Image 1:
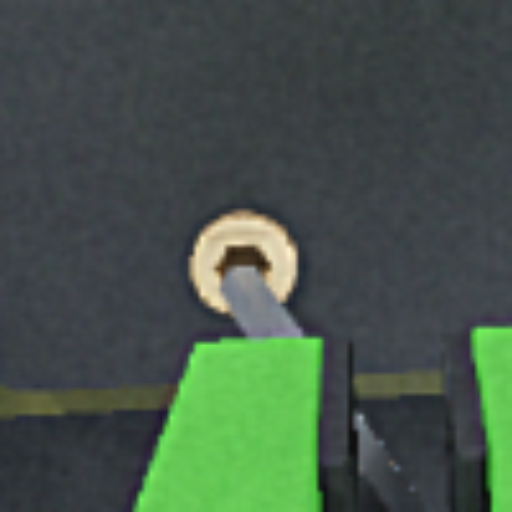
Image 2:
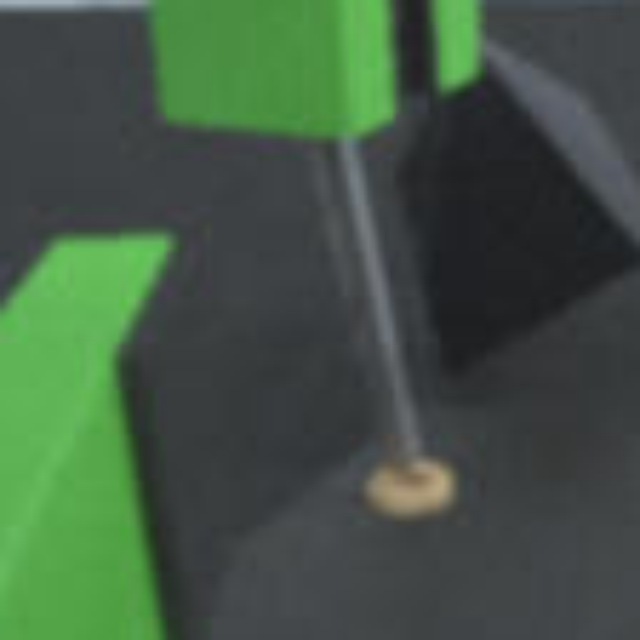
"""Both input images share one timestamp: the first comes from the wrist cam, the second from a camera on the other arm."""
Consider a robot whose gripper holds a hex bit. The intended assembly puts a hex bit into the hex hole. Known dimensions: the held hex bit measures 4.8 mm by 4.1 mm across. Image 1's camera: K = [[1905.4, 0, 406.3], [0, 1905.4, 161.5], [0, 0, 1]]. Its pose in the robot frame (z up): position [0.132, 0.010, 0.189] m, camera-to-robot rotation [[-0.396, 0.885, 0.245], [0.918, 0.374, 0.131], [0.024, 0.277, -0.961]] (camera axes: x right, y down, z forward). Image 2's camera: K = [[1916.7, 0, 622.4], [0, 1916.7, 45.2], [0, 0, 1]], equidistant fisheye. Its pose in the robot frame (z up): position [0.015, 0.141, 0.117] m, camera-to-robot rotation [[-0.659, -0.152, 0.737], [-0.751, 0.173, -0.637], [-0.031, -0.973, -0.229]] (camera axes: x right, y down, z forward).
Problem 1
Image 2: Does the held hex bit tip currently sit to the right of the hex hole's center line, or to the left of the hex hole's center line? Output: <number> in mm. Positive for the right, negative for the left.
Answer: -0.8
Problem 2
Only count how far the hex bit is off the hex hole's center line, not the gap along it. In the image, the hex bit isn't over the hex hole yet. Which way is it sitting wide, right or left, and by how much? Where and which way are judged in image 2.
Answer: Left, 0.8 mm
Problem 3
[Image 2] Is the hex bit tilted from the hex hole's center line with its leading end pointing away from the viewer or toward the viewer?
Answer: away
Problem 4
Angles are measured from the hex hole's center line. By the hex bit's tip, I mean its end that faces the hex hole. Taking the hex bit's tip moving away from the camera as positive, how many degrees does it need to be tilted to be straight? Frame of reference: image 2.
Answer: -13.3°
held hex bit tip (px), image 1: x=242, y=286
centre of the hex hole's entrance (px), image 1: x=243, y=269
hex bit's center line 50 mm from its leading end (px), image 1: x=378, y=491
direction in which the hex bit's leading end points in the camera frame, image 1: [-0.28, -0.24, 0.93]
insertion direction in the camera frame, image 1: [-0.02, -0.28, 0.96]
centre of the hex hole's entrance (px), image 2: x=410, y=478
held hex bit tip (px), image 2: x=402, y=463
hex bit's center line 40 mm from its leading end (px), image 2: x=341, y=187
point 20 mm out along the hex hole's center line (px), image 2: x=398, y=328
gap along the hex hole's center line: 1.9 mm
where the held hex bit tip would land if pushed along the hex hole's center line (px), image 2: x=403, y=477
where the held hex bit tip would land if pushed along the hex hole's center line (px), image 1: x=243, y=279
